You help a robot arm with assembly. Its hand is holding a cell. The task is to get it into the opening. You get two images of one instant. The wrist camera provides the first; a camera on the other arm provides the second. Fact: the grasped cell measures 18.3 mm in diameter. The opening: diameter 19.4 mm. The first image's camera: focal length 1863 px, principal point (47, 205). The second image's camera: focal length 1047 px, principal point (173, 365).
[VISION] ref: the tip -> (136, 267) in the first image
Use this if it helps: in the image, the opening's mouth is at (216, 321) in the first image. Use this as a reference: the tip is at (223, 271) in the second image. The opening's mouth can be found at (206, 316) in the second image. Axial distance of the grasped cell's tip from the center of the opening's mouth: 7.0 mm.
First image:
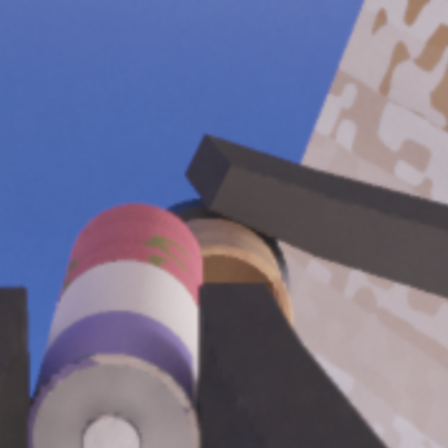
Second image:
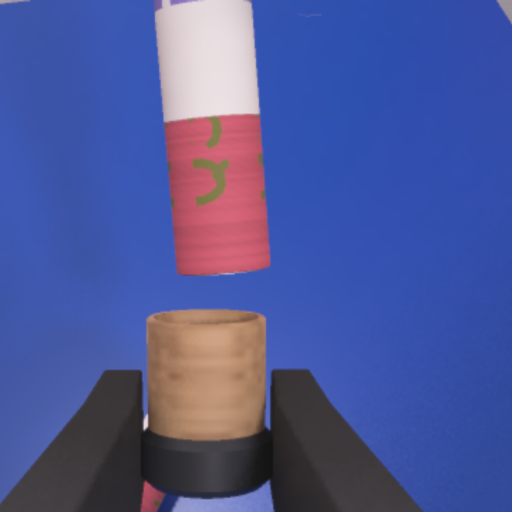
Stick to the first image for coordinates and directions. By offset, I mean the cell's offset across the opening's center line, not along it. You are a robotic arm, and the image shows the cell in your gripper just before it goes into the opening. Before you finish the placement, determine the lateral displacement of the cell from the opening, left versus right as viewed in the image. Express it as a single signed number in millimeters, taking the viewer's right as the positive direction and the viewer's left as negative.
-11.6 mm
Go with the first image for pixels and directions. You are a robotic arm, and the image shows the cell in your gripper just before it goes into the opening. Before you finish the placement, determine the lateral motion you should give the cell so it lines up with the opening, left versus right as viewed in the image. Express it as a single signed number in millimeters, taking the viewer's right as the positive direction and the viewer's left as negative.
+11.6 mm
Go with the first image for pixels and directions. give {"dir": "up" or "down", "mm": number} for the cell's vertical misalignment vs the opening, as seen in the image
{"dir": "up", "mm": 9.3}
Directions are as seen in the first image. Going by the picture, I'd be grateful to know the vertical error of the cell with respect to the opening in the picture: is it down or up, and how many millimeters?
Up, 9.3 mm
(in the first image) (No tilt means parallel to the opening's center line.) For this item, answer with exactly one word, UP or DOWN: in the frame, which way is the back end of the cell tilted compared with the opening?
DOWN
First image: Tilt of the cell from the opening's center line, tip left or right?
Right
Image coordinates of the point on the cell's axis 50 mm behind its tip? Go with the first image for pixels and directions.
(118, 390)
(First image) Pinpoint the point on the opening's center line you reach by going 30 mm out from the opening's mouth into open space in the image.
(229, 379)
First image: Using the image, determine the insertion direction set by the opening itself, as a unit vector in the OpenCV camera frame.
[0.03, -0.18, 0.98]
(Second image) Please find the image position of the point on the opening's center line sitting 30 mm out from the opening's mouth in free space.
(205, 149)
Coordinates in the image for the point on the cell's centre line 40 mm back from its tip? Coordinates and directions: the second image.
(207, 60)
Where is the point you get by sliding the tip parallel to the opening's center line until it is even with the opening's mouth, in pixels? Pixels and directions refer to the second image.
(223, 306)
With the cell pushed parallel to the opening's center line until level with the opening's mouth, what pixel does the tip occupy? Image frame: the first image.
(135, 256)
